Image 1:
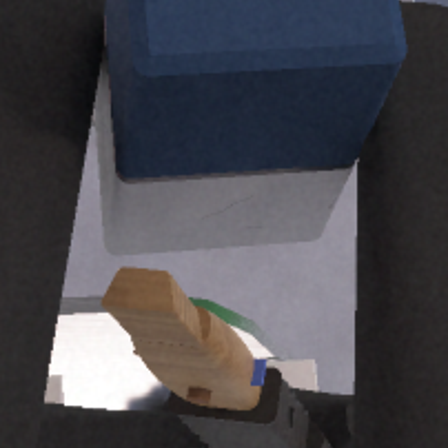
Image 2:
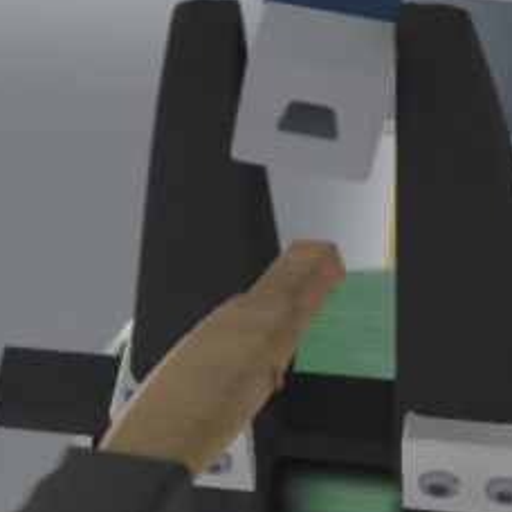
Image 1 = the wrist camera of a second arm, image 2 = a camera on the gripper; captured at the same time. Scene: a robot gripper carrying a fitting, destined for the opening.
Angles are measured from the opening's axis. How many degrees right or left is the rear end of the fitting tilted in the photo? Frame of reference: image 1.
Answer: 14.9° right.
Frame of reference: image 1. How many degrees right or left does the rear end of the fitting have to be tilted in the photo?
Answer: 14.9° left.
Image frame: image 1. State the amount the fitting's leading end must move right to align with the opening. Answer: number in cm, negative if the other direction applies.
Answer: 0.2
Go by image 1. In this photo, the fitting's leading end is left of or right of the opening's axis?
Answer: left
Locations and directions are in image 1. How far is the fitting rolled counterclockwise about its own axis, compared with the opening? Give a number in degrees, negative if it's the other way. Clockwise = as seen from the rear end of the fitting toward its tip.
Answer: 15.1
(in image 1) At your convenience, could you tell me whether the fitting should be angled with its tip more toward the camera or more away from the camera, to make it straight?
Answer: Away
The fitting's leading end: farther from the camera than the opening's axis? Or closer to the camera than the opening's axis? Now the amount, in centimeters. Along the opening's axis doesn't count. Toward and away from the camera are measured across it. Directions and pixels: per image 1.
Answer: closer, 0.1 cm
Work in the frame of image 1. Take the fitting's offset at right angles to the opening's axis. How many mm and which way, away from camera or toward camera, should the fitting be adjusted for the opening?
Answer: 1 mm away from the camera.
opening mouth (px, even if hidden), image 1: (207, 164)
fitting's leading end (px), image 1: (140, 288)
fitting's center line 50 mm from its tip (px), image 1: (246, 415)
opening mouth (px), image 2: (309, 120)
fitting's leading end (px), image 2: (315, 255)
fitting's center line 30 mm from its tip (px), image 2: (172, 430)
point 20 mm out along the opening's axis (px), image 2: (288, 229)
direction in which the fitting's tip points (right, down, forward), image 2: [0.47, -0.55, 0.69]
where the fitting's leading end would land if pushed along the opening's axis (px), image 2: (336, 131)
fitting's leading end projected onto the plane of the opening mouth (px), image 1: (166, 176)
